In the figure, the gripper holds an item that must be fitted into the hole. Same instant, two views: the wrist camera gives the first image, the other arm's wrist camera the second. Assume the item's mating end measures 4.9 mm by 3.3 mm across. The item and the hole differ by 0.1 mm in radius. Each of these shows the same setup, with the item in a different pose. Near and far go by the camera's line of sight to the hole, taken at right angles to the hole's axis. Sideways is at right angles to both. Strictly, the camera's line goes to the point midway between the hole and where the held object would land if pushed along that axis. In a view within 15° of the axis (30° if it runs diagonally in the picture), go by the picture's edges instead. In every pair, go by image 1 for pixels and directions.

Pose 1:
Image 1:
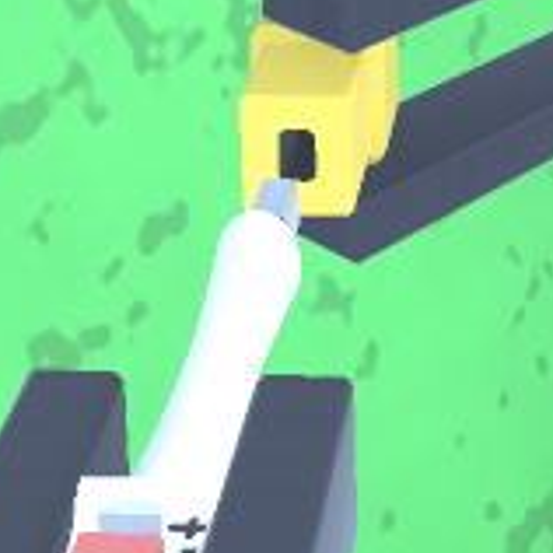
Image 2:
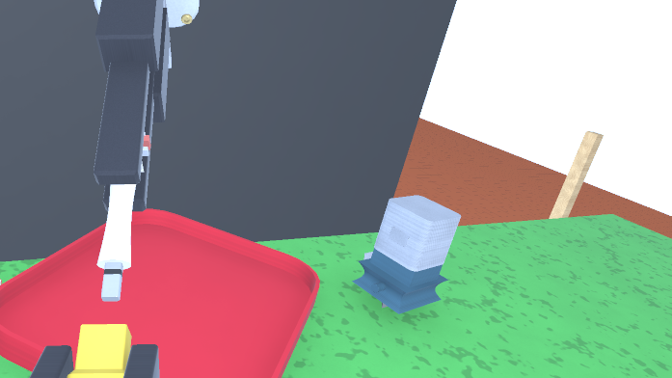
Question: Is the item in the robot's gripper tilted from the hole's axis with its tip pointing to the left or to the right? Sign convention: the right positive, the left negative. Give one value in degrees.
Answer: 0.0
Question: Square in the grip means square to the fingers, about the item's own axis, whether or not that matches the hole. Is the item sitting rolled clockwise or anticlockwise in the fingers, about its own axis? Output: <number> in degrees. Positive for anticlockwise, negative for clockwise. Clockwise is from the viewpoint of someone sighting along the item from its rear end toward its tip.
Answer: 0.0
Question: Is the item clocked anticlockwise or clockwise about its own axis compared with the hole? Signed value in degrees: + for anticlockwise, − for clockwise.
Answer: 0.0
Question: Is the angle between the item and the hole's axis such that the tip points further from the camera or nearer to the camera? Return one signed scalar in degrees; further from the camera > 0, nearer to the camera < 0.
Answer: 0.0

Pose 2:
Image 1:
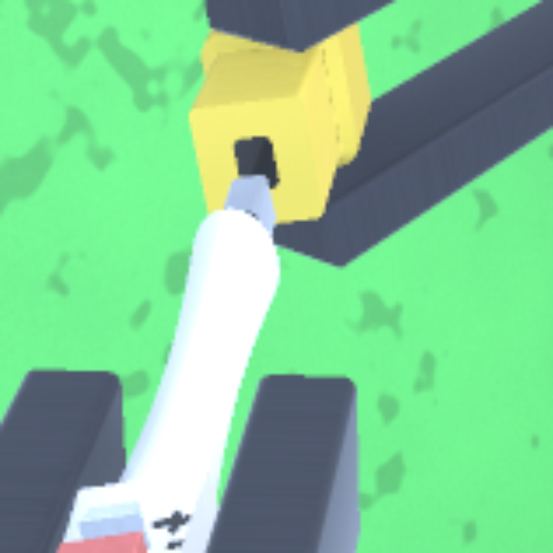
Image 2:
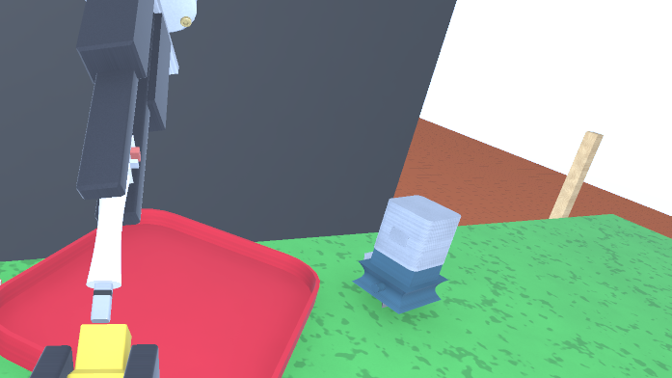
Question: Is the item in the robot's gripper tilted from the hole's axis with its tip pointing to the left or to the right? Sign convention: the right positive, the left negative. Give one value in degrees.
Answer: -2.0
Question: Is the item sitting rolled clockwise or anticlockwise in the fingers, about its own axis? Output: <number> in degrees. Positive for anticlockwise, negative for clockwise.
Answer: 9.9
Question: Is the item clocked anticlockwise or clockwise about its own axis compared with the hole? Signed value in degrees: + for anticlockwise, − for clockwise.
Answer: 1.5
